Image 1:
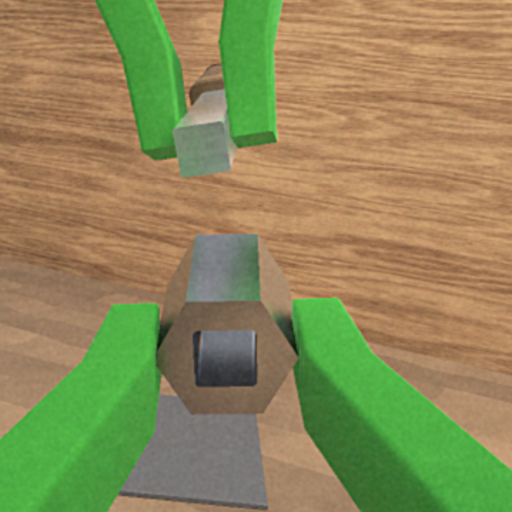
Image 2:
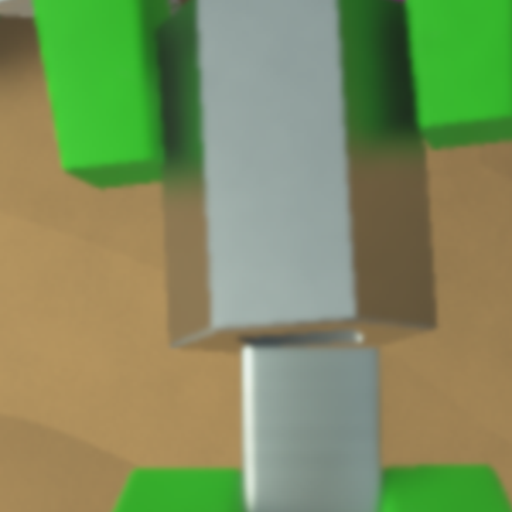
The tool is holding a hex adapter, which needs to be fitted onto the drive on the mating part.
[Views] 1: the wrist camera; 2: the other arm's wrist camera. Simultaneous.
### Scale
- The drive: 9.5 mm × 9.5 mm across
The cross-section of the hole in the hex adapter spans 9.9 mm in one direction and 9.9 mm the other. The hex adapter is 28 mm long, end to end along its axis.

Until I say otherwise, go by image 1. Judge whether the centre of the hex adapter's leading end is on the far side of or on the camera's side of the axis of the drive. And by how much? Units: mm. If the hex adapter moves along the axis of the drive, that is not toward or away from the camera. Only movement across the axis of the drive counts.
Far side, 22.6 mm
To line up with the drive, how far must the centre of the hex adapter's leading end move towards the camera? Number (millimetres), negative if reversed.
22.6
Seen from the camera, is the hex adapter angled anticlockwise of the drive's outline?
No
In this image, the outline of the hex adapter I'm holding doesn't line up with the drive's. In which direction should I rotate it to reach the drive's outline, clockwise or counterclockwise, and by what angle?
Counterclockwise, 8°.
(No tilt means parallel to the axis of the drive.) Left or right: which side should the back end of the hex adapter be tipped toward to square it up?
Left
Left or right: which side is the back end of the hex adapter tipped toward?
Right
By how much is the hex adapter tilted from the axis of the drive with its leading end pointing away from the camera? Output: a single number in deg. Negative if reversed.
-3
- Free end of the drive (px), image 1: (201, 149)
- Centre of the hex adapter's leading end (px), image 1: (228, 282)
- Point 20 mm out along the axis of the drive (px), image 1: (188, 174)
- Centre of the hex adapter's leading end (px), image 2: (302, 339)
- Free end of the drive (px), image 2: (310, 349)
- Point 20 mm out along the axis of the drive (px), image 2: (307, 71)
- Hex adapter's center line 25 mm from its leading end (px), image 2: (286, 51)
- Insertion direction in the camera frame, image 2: [0.01, 1.00, -0.10]
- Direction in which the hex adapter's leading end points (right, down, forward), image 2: [0.05, 0.98, -0.18]
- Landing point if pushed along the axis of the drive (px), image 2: (302, 357)
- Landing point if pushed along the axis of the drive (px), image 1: (228, 280)
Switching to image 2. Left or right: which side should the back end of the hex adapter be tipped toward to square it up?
Right
